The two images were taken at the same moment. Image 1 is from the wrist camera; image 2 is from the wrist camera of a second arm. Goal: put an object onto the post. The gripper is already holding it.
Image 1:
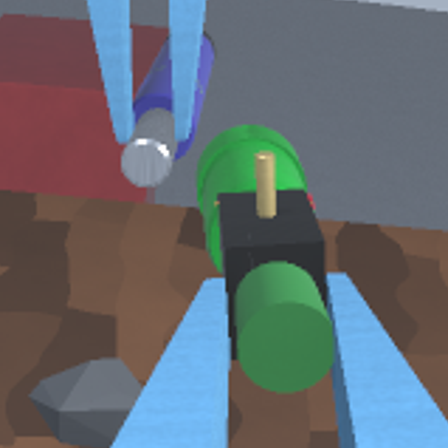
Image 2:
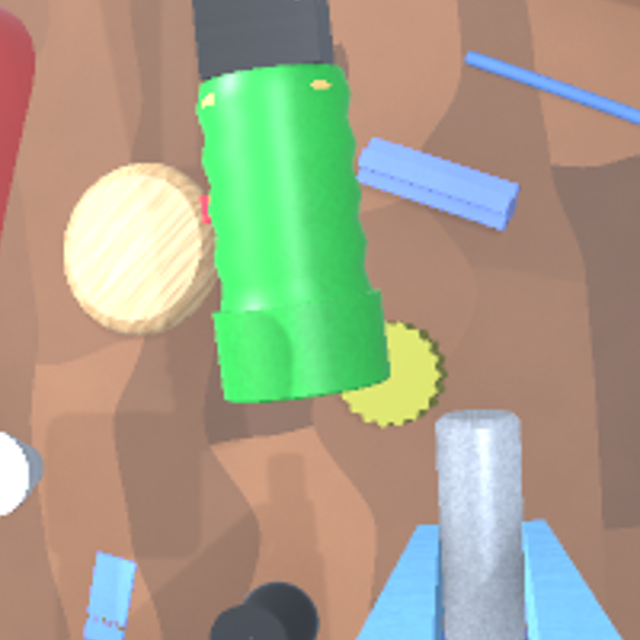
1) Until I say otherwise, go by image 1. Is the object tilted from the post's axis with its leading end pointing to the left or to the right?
left
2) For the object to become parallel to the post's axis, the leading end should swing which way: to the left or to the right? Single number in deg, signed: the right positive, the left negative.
+4
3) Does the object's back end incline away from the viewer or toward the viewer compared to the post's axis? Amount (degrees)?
toward, 1°
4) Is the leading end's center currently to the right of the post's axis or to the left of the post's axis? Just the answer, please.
right
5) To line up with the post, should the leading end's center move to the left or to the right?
left
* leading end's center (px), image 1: (248,176)
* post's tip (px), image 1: (145,164)
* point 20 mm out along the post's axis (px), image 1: (133,197)
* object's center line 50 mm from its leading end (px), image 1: (271,277)
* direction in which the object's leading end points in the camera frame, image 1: [-0.13, -0.31, 0.94]
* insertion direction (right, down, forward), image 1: [-0.06, -0.31, 0.95]
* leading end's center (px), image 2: (308,388)
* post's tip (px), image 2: (477,414)
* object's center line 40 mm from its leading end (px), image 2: (267,36)
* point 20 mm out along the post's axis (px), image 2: (471,234)
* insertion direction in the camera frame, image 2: [0.03, 0.97, 0.23]
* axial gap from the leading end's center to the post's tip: 0.004 m
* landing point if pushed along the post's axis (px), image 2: (310,418)
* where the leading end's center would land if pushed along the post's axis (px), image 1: (248,170)
